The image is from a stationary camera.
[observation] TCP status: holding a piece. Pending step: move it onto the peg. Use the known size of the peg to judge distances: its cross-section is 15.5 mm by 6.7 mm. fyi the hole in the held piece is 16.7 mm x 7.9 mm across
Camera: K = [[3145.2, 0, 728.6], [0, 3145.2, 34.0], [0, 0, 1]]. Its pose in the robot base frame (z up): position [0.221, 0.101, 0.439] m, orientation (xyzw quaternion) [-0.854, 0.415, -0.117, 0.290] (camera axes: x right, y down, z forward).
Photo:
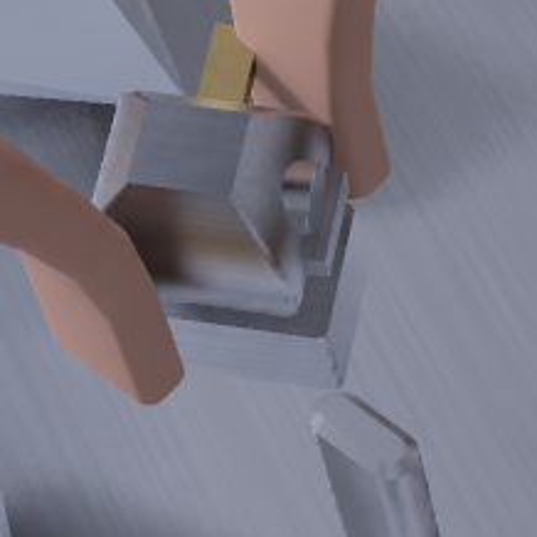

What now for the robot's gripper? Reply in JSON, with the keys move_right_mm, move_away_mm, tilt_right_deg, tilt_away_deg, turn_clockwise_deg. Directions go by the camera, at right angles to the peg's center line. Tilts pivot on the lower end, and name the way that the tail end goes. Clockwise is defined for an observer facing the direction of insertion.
{"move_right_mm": 8.7, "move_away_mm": -0.4, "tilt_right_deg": 1, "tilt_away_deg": 10, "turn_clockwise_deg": 30}

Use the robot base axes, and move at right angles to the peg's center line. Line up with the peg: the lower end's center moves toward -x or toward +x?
+x

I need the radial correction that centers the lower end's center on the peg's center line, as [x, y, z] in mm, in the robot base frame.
[7.1, -5.1, 0.0]

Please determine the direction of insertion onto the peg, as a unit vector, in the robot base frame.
[0.00, 0.00, -1.00]

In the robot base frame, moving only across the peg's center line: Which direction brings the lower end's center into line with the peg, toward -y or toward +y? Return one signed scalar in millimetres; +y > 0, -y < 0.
-5.1

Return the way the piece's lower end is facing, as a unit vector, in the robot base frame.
[0.10, 0.14, -0.99]

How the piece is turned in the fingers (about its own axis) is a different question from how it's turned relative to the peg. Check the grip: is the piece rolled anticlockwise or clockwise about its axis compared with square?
Anticlockwise
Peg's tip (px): [362, 429]
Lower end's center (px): [248, 310]
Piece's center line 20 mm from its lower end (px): [222, 240]
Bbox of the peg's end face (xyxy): [322, 397, 404, 461]
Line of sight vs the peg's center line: 31°
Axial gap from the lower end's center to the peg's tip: 31.3 mm
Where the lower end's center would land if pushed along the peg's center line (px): [291, 447]
